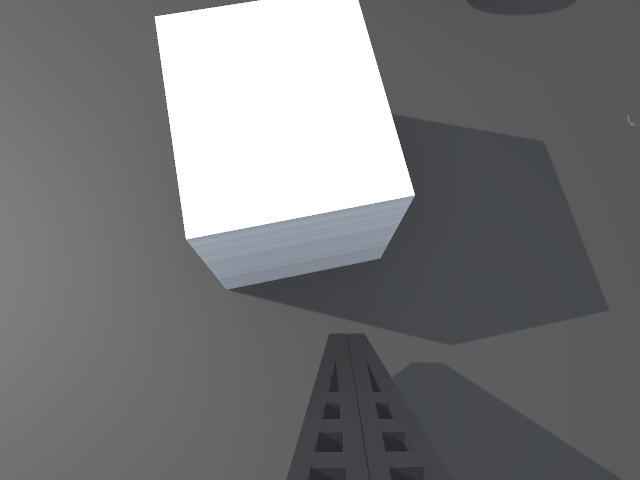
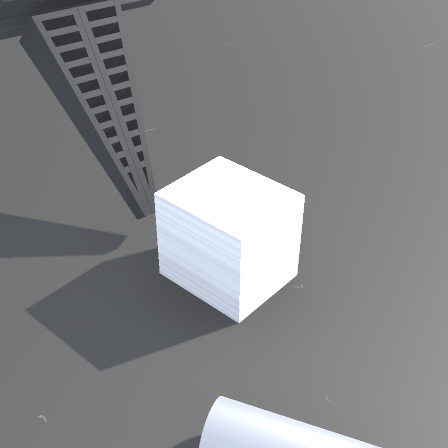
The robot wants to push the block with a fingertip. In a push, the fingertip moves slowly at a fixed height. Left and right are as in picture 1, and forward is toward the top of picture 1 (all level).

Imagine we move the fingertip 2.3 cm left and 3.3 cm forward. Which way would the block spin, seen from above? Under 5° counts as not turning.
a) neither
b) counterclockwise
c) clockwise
c

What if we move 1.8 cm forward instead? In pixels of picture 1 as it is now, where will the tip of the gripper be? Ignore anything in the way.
[343, 287]

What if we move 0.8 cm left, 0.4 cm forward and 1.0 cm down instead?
[315, 341]

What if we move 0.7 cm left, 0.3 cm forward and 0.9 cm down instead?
[319, 345]
